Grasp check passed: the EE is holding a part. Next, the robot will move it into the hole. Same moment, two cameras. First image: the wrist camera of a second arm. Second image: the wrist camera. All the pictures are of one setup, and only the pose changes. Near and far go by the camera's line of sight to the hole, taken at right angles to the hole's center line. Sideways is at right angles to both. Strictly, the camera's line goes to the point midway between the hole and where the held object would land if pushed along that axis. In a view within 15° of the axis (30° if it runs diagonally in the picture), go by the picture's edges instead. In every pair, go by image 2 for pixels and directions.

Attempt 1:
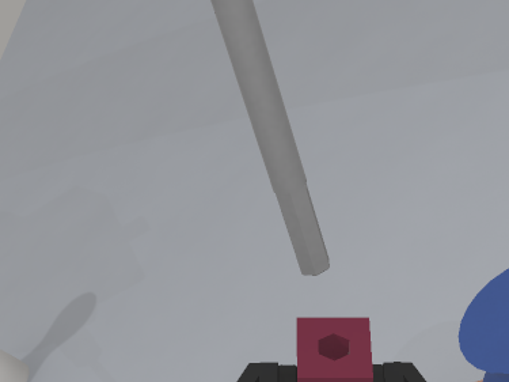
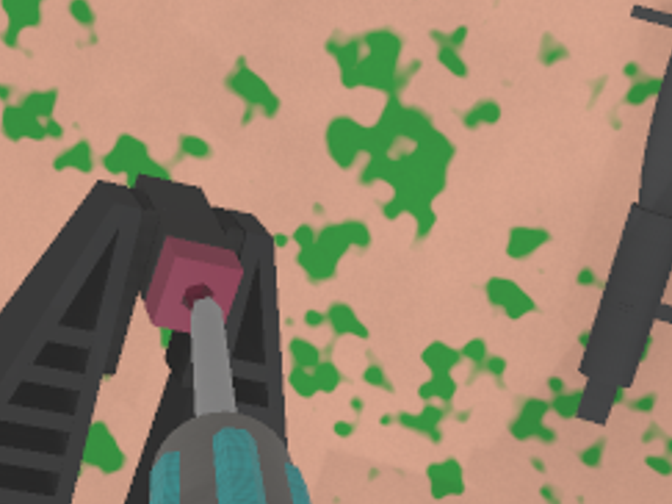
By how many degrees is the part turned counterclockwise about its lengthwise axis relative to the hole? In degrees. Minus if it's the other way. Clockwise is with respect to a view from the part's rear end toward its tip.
2

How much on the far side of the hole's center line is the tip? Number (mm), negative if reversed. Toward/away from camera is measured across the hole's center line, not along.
-3.6

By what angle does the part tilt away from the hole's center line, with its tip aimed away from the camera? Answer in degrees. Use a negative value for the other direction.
21

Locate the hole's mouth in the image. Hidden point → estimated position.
(197, 298)

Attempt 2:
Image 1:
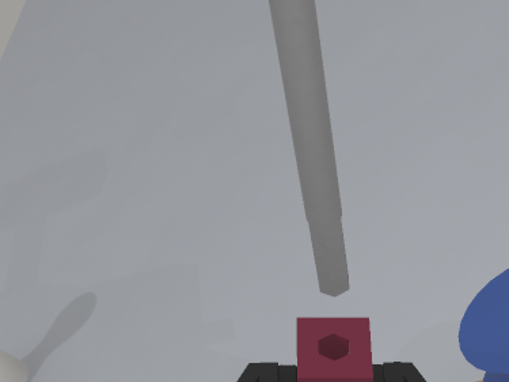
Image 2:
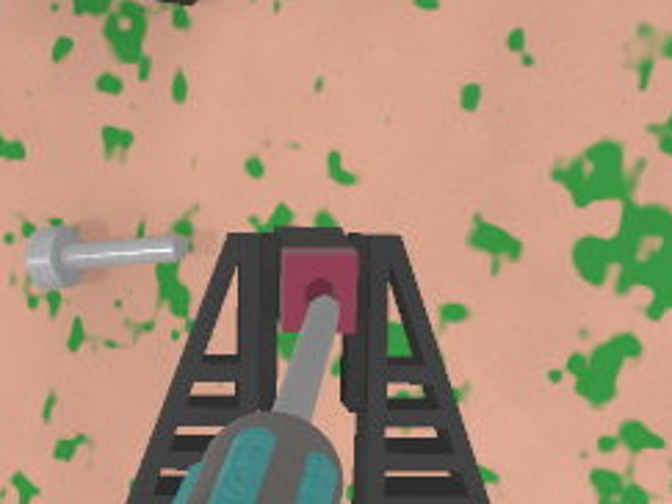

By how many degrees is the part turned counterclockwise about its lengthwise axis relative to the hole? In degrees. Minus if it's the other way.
0

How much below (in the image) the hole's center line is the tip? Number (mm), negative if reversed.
0.0

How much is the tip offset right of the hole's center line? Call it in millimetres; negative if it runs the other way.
-0.2

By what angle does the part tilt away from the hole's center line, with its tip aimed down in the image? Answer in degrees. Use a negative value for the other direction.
0

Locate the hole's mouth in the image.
(320, 294)

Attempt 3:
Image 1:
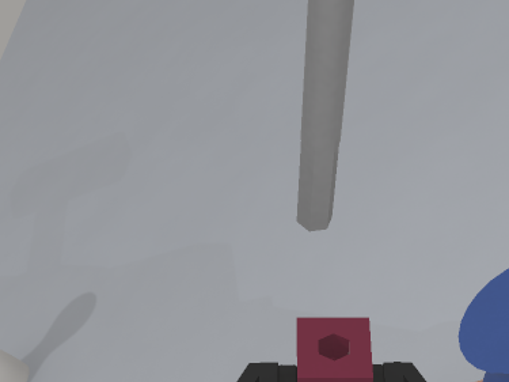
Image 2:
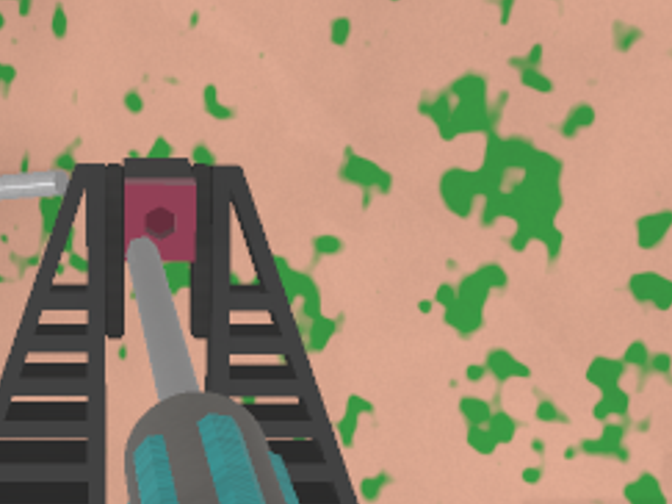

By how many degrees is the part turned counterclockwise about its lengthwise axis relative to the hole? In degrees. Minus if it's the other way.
-17

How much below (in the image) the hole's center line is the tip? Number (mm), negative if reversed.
-0.2

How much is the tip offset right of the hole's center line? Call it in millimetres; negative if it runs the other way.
-2.5

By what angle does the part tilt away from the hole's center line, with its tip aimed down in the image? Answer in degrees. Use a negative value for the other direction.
-2

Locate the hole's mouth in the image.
(160, 223)
